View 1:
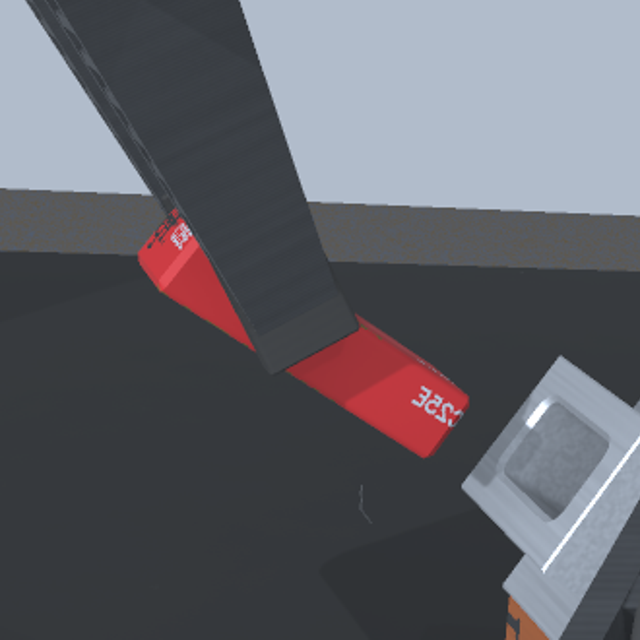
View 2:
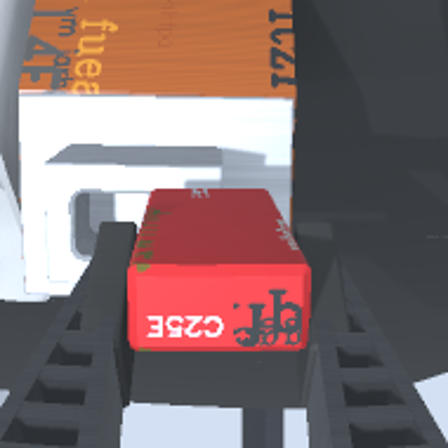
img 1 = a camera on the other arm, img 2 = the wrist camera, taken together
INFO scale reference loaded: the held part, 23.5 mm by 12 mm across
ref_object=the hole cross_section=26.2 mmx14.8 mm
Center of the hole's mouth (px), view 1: (551, 455)
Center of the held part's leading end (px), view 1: (432, 413)
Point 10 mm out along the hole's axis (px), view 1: (506, 424)
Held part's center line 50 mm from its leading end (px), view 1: (180, 248)
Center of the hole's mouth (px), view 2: (132, 227)
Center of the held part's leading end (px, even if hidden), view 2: (209, 217)
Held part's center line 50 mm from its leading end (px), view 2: (219, 306)
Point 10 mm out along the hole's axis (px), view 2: (126, 239)
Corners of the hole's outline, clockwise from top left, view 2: (72, 192), (192, 196), (191, 261), (74, 257)
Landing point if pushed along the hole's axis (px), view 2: (210, 201)
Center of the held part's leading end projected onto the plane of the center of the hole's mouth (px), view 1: (492, 453)

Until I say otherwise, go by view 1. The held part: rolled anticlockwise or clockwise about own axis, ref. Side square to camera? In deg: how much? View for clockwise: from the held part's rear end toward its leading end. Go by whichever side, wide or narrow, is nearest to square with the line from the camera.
Clockwise, 3.8 degrees

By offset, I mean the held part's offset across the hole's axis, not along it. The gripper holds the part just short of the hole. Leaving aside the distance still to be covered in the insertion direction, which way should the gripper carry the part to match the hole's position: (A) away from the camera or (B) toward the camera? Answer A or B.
B

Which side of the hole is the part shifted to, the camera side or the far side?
The far side, 17.4 mm.

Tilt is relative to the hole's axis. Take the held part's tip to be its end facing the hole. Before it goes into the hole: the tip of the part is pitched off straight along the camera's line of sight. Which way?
Toward the lens
